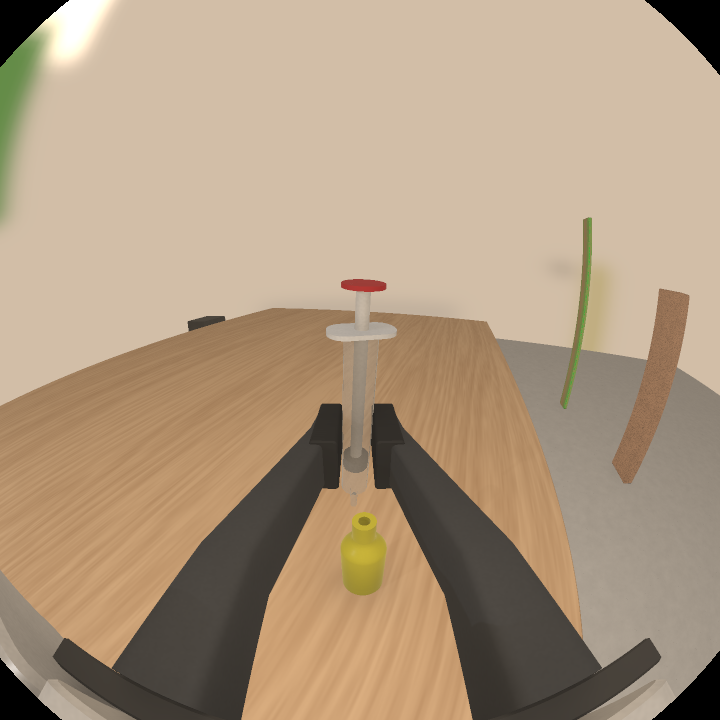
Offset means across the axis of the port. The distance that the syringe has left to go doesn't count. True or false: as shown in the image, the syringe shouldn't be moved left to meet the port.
True

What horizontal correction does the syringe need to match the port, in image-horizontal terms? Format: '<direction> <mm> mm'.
right 5.6 mm

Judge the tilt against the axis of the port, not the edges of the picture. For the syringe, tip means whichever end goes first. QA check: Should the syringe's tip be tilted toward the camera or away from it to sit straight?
The tip should be tilted 6° toward the camera.

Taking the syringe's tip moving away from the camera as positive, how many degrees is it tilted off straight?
6°

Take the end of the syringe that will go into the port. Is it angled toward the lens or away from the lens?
Away from the lens

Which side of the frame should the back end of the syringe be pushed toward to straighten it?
Left

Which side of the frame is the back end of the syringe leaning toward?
Right

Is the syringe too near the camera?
No

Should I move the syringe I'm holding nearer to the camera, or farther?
I should move it nearer.

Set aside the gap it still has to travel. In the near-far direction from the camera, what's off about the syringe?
It's too far from the camera.
